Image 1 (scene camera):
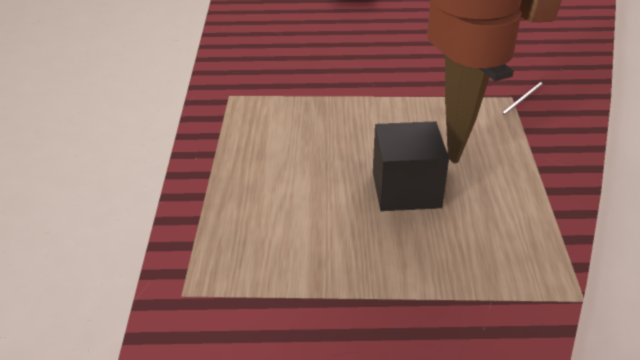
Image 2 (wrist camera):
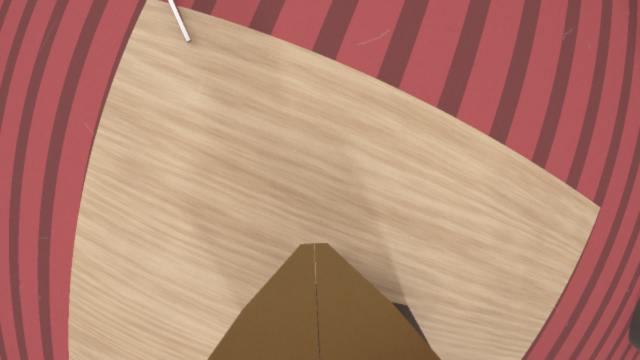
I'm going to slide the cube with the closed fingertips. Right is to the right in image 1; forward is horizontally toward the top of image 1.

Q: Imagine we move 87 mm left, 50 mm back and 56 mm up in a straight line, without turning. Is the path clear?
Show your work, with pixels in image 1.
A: Path of the gripper's tip: (452, 161) to (359, 143)
Height above the table: 7 mm to 63 mm
After 19 mm, a finger hits the cube at (436, 121).
Answer: No.
